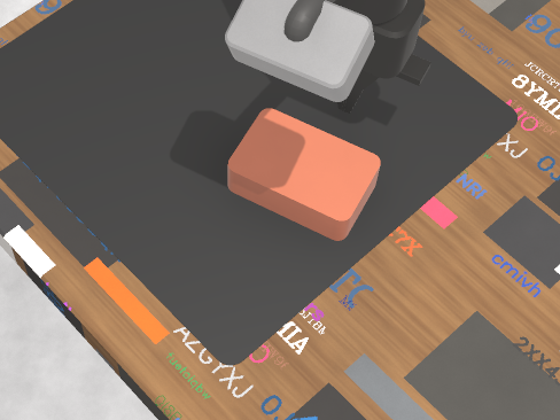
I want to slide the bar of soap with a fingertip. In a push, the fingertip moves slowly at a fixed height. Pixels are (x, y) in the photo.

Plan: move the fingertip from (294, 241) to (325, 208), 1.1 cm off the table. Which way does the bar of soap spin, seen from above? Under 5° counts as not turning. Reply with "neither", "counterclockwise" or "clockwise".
counterclockwise
